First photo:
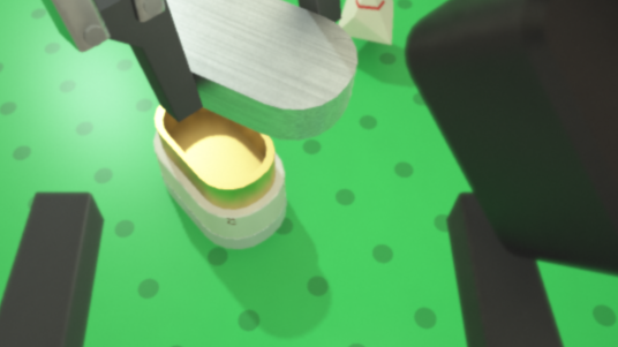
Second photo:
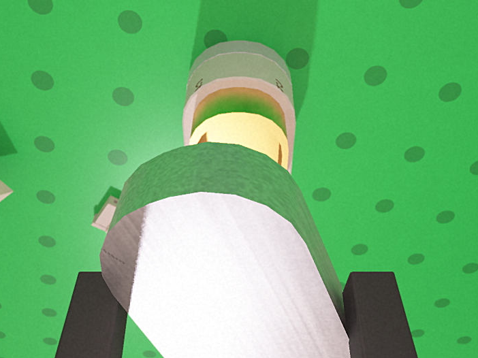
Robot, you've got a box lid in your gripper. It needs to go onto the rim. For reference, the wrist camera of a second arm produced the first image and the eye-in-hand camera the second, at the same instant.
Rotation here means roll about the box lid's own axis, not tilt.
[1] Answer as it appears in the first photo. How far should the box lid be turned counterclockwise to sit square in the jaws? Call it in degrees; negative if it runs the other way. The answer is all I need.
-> -23
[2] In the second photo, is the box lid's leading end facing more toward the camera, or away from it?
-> Away
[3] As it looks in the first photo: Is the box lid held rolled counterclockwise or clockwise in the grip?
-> Counterclockwise
